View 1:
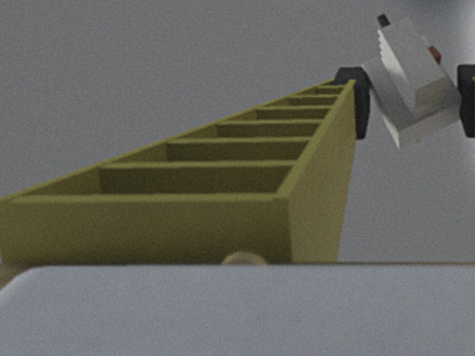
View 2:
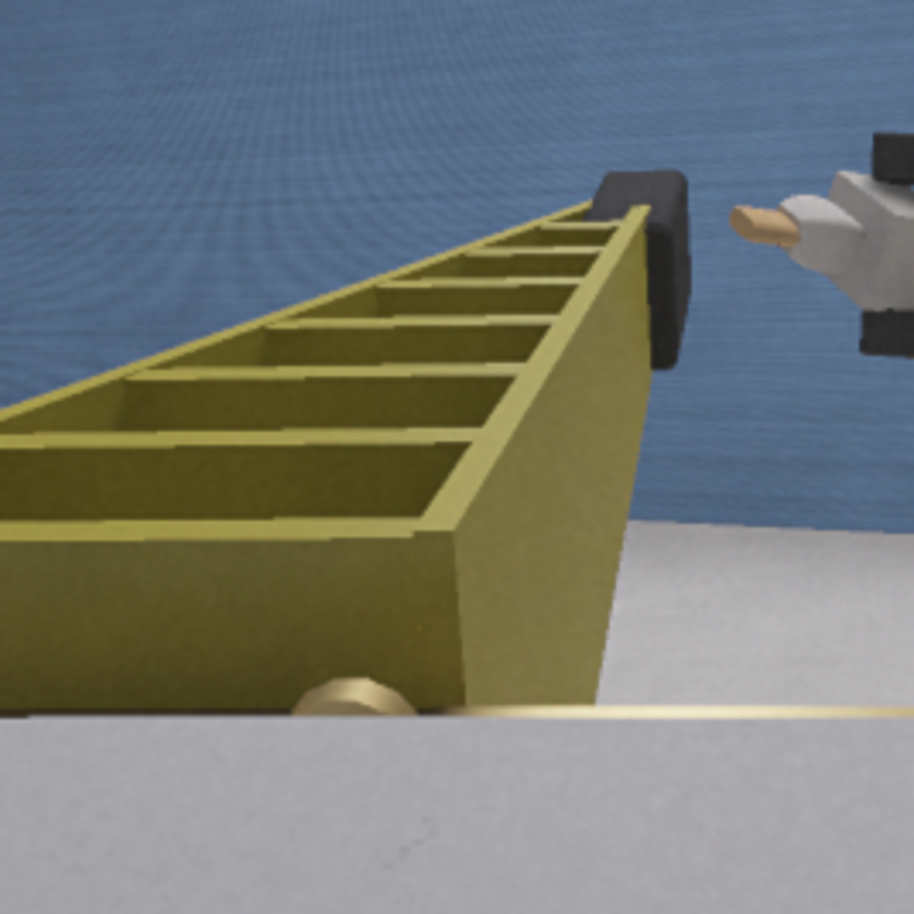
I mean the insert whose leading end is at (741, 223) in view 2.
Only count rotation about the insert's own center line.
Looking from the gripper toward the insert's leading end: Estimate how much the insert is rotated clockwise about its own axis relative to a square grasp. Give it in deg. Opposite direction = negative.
-26
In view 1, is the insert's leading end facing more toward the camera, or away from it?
Away
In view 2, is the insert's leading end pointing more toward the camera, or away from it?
Toward
